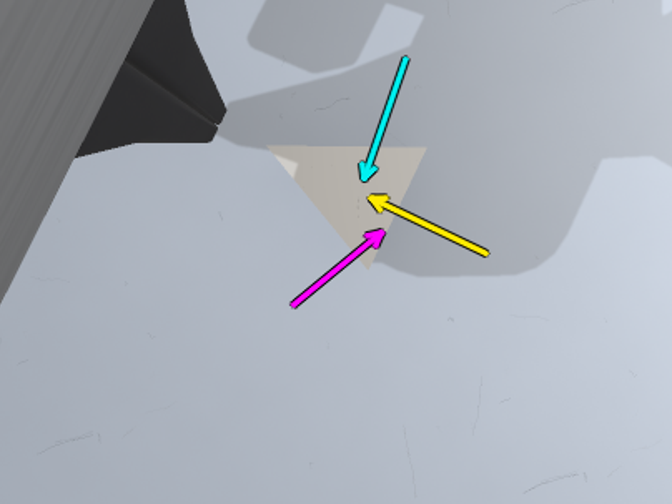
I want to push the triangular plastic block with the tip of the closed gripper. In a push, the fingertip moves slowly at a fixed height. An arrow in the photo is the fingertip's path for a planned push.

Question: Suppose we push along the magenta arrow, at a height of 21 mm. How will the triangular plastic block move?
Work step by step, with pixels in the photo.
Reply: The push goes from [293, 304] to [381, 232].
In the photo, it goes mostly right.
The center of mass is at [352, 189].
The push's line passes below the center of mass.
Pushing right, below the center of mass, turns it counterclockwise.
Answer: It slides, and turns counterclockwise by about 35° (seen from above).
